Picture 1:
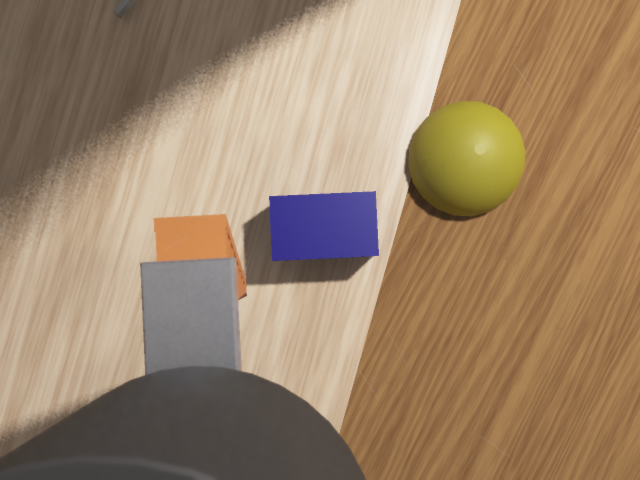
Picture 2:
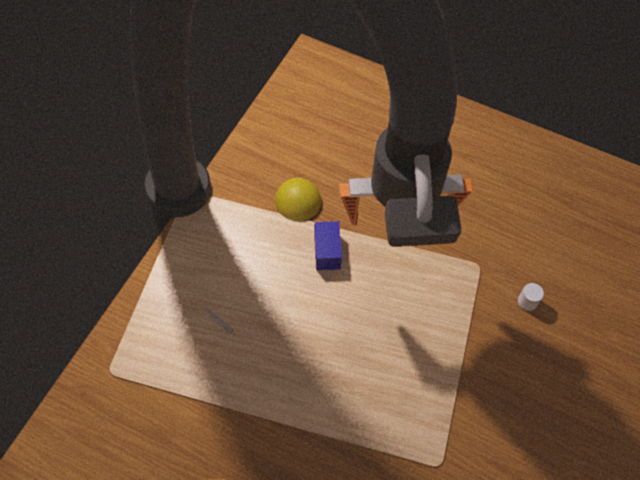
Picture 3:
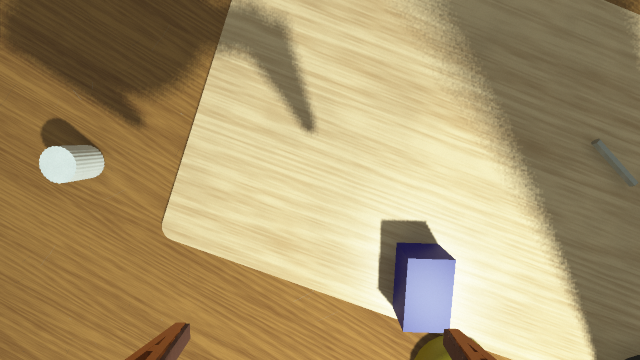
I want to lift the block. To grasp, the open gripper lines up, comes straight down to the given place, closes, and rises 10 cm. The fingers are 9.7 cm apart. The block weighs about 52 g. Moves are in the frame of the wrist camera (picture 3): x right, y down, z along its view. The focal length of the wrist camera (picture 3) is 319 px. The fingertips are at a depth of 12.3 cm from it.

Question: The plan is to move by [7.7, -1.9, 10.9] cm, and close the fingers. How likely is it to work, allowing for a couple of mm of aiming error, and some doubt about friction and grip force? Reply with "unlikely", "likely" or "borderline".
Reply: unlikely

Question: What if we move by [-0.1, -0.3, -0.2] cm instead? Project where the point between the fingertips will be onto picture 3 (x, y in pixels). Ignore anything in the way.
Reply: [313, 328]
